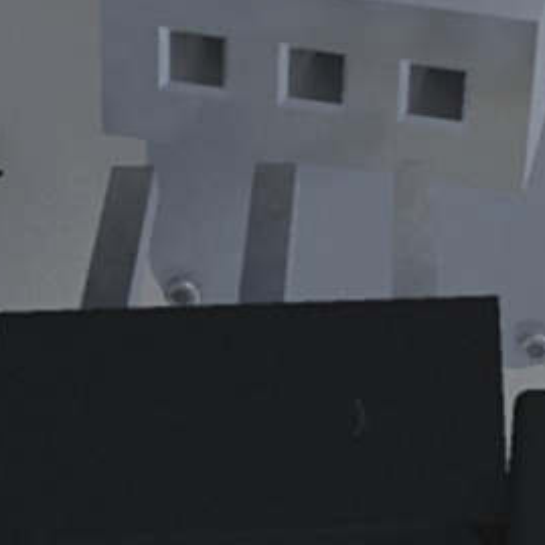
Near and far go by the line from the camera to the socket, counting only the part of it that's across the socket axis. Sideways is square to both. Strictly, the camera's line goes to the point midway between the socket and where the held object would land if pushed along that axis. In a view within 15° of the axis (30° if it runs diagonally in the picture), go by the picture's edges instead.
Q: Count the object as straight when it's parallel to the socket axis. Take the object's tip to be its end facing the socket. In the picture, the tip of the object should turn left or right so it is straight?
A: right

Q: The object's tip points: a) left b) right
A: a

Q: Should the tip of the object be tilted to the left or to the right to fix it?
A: The tip should be tilted to the right.

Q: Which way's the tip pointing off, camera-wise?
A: Toward the camera.

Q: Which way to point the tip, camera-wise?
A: Away from the camera.

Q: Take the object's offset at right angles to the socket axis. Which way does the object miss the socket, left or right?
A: right

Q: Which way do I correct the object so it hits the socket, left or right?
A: left
